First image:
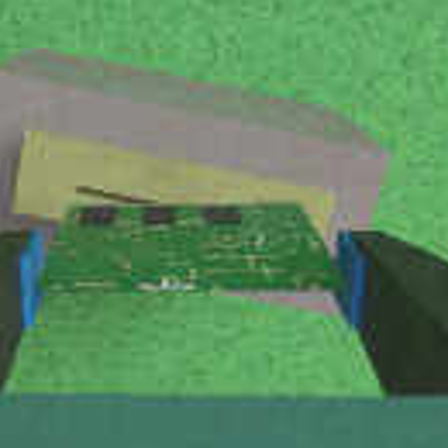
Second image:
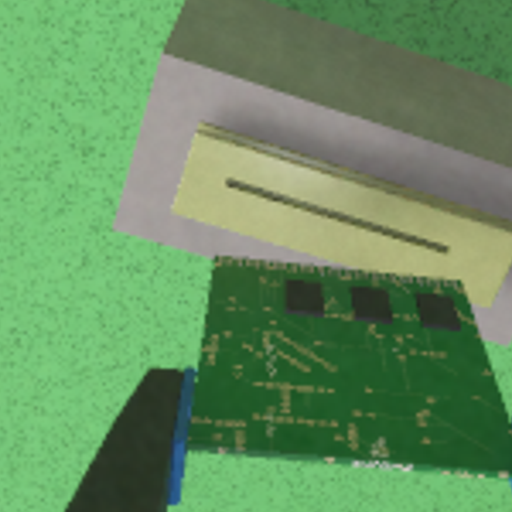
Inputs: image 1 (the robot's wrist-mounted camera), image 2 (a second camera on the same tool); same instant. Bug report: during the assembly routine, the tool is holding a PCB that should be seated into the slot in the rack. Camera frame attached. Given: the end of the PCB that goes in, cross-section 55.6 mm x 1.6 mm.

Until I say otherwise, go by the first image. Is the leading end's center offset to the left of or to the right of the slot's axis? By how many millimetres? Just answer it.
Right, 0.4 mm
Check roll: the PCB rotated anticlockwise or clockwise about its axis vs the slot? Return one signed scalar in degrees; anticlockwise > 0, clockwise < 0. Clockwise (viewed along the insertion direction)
+12
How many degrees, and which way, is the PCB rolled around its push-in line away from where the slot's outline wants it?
12° counterclockwise.
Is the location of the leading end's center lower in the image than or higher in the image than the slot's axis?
Higher
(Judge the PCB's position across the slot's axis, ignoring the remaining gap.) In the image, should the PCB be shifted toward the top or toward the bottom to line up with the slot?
Toward the bottom
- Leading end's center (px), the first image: (184, 205)
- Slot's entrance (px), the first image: (181, 211)
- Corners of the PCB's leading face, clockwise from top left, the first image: (73, 202), (297, 202), (296, 208), (73, 209)
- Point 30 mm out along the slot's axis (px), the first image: (183, 239)
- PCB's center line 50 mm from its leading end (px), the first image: (187, 260)
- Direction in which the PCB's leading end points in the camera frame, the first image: [0.06, -0.38, 0.92]
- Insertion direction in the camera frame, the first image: [0.06, -0.38, 0.92]
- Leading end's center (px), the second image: (338, 270)
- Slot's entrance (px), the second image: (340, 217)
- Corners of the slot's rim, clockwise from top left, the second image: (229, 178), (450, 247), (446, 254), (226, 186)
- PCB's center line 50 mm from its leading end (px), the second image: (352, 399)
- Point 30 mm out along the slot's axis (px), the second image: (347, 275)
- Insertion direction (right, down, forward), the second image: [-0.02, -0.46, 0.89]
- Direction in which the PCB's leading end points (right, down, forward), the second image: [-0.02, -0.46, 0.89]
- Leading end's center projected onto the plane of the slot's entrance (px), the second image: (335, 237)
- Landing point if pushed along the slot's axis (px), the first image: (183, 191)
